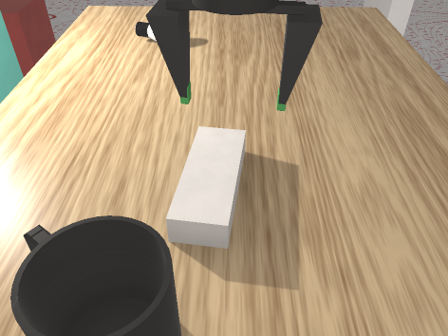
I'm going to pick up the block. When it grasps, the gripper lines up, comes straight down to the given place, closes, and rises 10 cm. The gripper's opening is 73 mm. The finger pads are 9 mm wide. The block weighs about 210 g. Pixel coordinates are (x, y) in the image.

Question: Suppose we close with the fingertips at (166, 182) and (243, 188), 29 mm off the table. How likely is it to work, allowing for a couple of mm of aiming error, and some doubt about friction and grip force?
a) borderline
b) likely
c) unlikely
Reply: a
